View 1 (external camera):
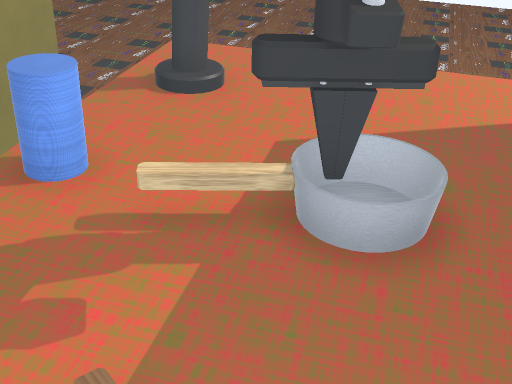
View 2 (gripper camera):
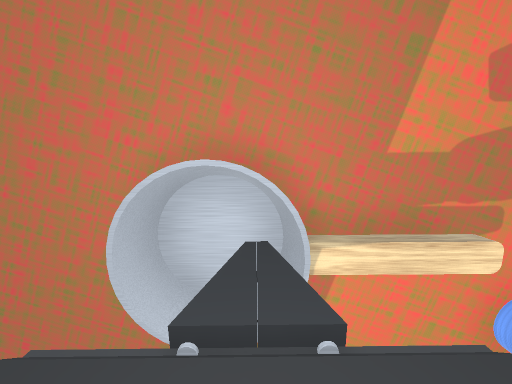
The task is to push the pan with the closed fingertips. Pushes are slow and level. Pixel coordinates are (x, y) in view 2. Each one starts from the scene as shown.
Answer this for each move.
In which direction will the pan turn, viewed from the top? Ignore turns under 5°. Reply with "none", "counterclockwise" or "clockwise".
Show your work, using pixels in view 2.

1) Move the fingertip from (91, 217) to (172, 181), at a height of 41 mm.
Center of mass: (230, 244)
Looking along the push, its line passes 59 mm left of the center of mass.
Pushing on the left turns it clockwise.
Answer: clockwise

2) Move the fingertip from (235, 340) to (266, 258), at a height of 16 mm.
Center of mass: (230, 244)
Looking along the push, its line passes 31 mm right of the center of mass.
Pushing on the right turns it counterclockwise.
Answer: counterclockwise

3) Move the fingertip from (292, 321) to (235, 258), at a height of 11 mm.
Center of mass: (230, 244)
Looking along the push, its line passes 8 mm left of the center of mass.
Pushing on the left turns it clockwise.
Answer: clockwise

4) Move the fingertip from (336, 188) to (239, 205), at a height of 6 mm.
Center of mass: (230, 244)
Looking along the push, its line passes 26 mm right of the center of mass.
Pushing on the right turns it counterclockwise.
Answer: counterclockwise

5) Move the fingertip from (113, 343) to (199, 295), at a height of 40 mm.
Center of mass: (230, 244)
Looking along the push, its line passes 14 mm right of the center of mass.
Pushing on the right turns it counterclockwise.
Answer: counterclockwise
